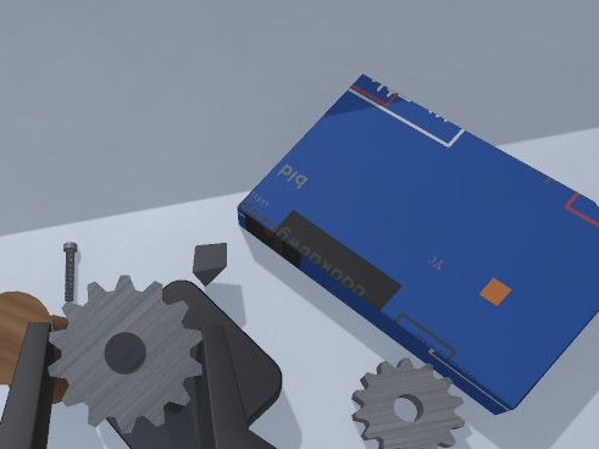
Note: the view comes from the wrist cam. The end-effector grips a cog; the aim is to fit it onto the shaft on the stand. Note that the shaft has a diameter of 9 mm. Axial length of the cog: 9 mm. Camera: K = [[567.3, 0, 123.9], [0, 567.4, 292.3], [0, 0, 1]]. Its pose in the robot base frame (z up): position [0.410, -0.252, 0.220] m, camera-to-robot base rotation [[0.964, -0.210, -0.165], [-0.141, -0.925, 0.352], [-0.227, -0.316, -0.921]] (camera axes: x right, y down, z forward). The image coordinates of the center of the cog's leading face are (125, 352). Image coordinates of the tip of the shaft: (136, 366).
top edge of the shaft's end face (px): (135, 349)
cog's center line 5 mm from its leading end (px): (125, 352)
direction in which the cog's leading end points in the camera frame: [0.00, 0.08, 1.00]
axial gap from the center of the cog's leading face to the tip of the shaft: 12 mm
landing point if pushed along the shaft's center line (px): (136, 362)

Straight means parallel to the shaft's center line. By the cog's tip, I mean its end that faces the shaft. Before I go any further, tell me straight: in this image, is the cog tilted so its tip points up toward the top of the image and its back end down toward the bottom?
Yes

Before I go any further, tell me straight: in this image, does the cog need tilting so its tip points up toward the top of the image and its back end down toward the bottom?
No

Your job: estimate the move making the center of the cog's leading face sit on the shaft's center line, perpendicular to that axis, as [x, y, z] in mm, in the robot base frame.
[-0.2, -0.9, 0.0]

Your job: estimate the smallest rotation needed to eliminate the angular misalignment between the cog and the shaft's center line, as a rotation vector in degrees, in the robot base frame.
[-16, -10, 0]

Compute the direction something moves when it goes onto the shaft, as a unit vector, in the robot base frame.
[0.00, 0.00, -1.00]

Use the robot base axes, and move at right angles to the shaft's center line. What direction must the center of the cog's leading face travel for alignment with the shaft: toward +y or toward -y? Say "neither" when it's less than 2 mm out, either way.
neither
